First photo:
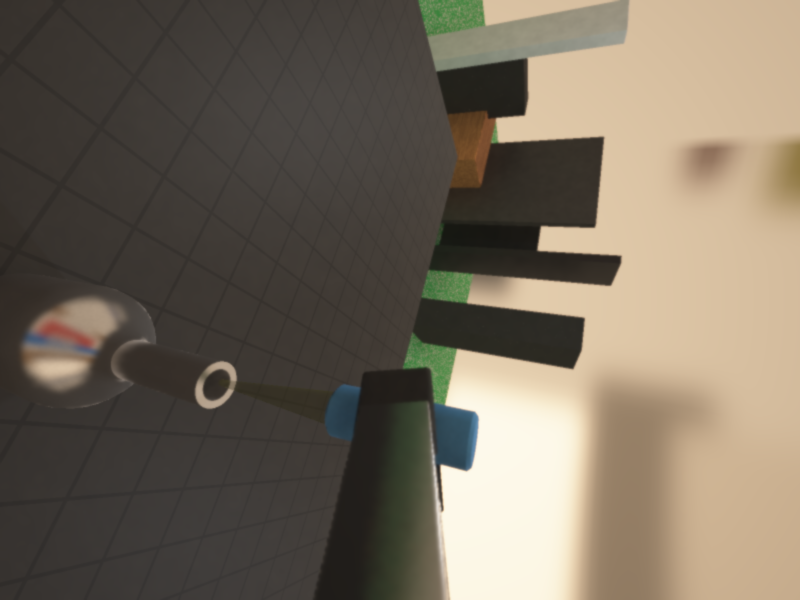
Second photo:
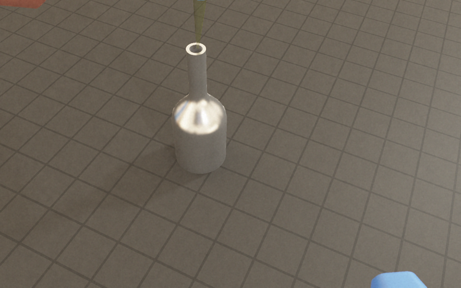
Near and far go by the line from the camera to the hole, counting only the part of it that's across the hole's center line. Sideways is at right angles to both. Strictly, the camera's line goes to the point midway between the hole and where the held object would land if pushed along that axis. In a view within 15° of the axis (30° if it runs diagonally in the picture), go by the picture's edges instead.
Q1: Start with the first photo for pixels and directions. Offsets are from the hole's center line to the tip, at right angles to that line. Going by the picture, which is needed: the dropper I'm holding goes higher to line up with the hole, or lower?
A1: lower
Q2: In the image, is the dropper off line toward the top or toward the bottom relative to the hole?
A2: Toward the top
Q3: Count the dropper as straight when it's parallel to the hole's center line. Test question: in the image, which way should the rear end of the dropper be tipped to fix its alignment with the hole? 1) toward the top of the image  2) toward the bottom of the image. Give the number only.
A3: 2
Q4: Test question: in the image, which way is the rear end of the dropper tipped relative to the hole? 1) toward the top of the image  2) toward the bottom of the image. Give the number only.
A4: 1
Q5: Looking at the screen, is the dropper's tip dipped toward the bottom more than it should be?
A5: Yes
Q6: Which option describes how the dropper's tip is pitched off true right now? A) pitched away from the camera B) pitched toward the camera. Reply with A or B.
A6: B
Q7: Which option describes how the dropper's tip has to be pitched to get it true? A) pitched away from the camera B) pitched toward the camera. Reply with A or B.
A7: A
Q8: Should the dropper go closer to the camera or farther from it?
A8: Closer
